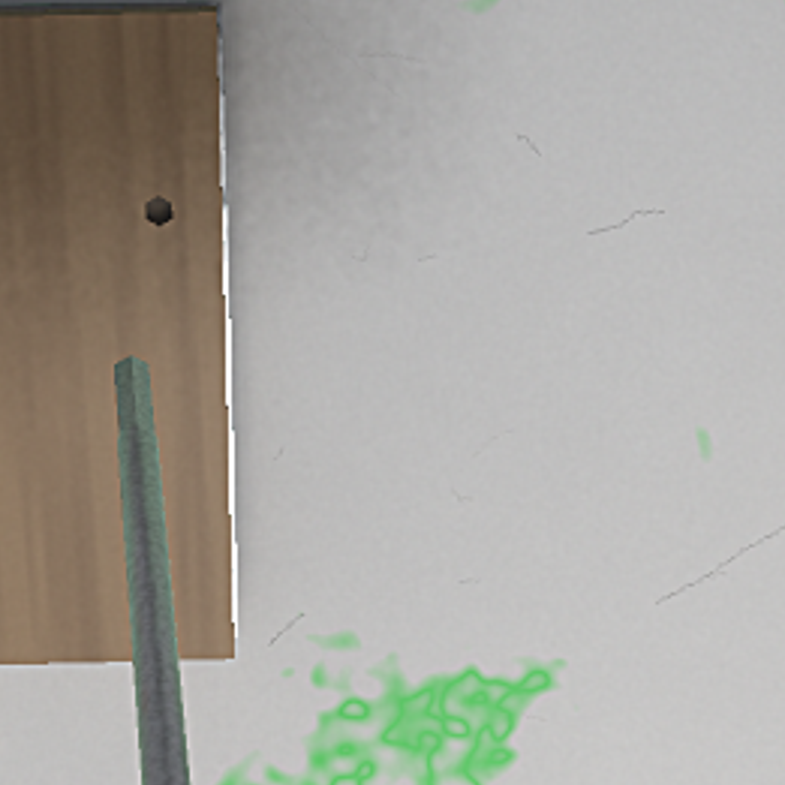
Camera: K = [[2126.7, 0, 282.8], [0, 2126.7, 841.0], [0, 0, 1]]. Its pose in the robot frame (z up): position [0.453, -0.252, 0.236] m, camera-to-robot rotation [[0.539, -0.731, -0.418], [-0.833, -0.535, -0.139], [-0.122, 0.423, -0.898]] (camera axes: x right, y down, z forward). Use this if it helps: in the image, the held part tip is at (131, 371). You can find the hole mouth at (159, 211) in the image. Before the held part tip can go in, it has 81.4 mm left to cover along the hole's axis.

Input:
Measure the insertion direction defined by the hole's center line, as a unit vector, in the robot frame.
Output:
[-0.08, 0.13, -0.99]
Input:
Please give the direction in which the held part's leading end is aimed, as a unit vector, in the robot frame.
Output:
[0.19, 0.37, -0.91]
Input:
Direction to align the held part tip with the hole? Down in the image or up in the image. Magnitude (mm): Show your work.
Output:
Leading end at (131, 371), hole at (159, 211)
Gap along the axis ≈ 81.4 mm
Pushed straight in, it lands at (156, 215)
Its miss has a component of 4.5 px down in the image
Scale that way ≈ 8.78 px/mm
Offset = 4.5 / 8.78 = 0.5 mm
=> Up, 0.5 mm
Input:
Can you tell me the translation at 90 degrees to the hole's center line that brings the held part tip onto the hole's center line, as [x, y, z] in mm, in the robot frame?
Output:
[0.6, 0.0, -0.1]
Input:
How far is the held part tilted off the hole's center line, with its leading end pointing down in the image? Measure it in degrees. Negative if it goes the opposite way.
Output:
-21
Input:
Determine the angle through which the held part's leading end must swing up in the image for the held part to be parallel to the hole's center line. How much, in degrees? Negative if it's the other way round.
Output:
-21
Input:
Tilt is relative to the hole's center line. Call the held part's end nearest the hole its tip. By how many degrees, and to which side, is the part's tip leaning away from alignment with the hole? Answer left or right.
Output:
4 degrees, left
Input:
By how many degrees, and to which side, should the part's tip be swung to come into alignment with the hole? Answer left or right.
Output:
4 degrees, right
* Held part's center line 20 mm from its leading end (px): (143, 519)
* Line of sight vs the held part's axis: 34°
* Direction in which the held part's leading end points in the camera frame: [-0.10, -0.72, 0.69]
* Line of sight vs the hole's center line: 9°
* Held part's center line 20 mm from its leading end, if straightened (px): (121, 431)
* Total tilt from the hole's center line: 21°
